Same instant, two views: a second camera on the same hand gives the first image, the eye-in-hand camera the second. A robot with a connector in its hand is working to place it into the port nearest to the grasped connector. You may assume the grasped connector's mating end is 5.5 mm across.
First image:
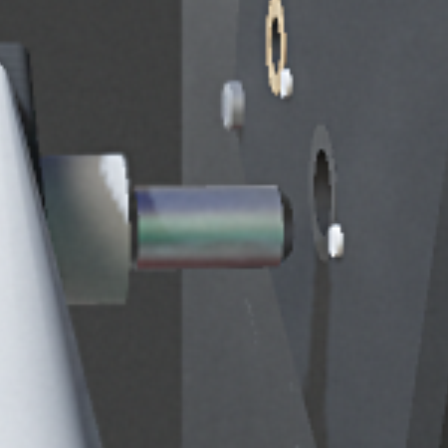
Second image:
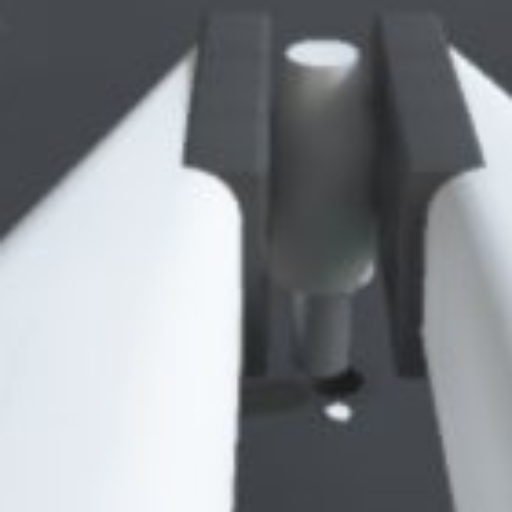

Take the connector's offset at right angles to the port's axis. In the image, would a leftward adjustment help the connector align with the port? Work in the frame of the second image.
No
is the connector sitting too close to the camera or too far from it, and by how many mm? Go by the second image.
too close to the camera, 2 mm
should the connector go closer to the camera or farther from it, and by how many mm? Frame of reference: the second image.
farther from the camera, 2 mm
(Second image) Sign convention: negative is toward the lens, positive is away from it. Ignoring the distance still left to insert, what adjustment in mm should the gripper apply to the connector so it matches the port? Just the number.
2
